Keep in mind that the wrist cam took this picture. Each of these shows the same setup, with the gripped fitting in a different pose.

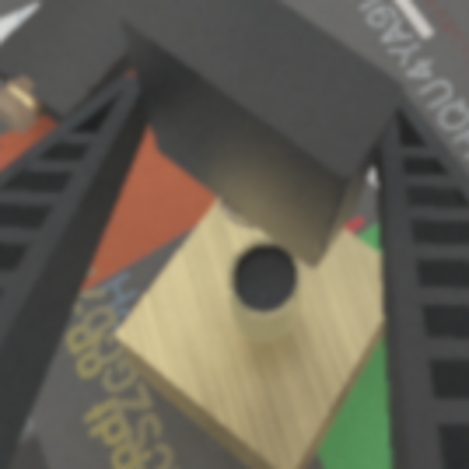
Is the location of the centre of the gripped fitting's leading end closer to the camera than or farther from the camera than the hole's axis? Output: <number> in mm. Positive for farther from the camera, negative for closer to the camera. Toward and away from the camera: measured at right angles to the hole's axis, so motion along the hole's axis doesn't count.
0.3
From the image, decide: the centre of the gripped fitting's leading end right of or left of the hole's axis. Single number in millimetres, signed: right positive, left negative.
-1.6

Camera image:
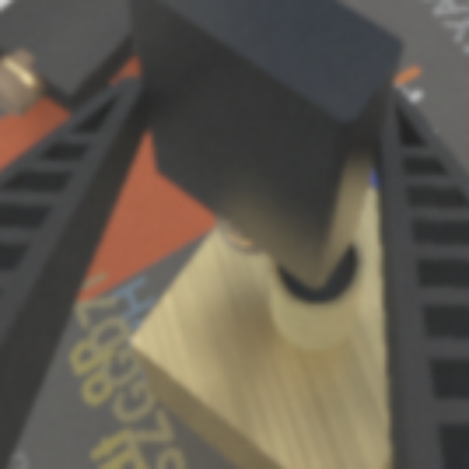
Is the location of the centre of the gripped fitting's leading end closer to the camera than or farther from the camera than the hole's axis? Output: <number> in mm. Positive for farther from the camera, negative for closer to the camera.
7.5
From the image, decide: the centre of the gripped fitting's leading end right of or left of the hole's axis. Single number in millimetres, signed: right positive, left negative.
-13.2

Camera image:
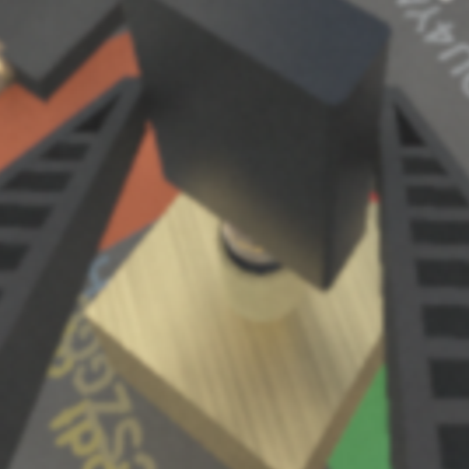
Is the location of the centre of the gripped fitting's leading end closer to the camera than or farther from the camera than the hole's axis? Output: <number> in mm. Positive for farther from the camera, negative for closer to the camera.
-2.4
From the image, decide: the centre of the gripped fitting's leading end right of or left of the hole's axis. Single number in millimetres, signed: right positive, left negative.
0.6

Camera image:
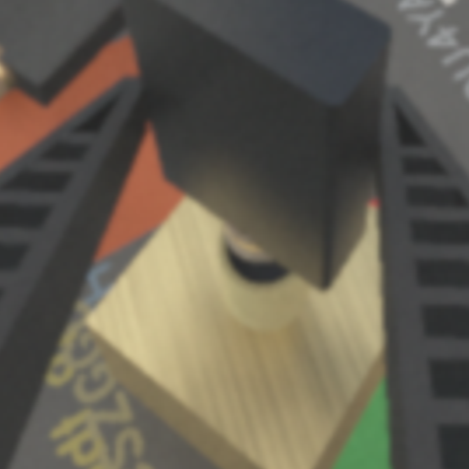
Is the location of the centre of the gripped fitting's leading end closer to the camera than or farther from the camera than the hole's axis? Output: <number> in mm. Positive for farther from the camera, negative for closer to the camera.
0.0
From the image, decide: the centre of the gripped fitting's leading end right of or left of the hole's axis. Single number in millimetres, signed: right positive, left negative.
0.0

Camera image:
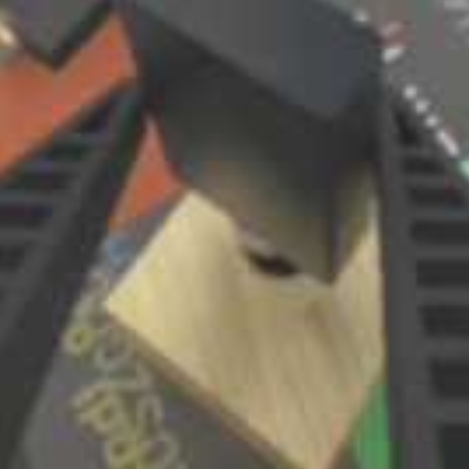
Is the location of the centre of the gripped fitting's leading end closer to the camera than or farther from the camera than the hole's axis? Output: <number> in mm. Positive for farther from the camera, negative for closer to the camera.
2.6
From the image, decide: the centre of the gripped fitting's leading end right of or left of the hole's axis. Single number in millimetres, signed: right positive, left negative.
-2.7

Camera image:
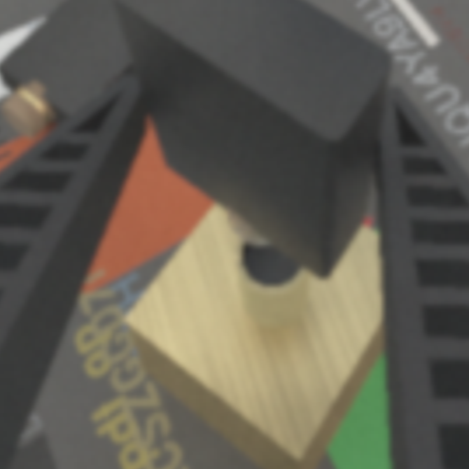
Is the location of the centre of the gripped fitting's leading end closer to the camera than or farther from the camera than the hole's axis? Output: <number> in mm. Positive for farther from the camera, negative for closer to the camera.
-13.4
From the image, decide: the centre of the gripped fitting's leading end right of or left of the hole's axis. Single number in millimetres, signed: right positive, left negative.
-1.5

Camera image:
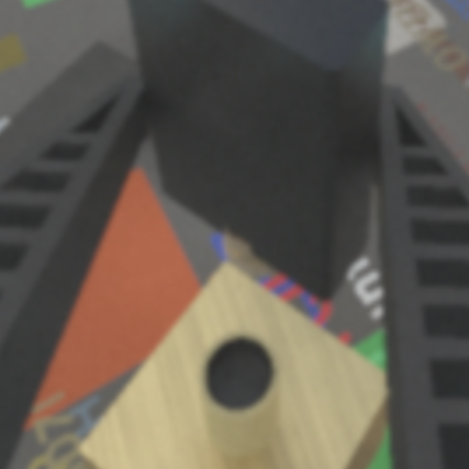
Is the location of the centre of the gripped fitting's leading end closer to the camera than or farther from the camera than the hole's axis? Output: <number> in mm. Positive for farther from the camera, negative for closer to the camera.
-1.6
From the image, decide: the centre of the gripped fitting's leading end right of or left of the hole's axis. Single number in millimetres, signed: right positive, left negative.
7.1

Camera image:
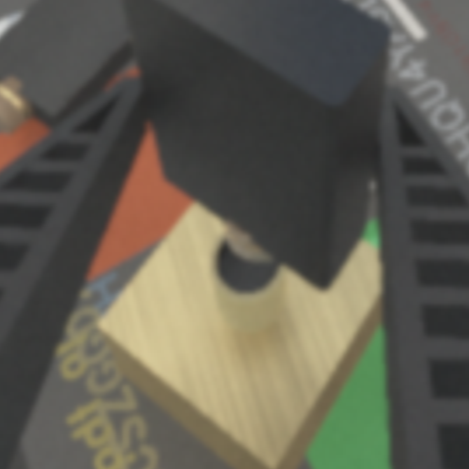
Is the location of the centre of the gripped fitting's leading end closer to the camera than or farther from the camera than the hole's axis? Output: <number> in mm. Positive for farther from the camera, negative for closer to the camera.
-13.3
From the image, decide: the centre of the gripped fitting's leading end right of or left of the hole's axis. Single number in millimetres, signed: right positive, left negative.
4.3
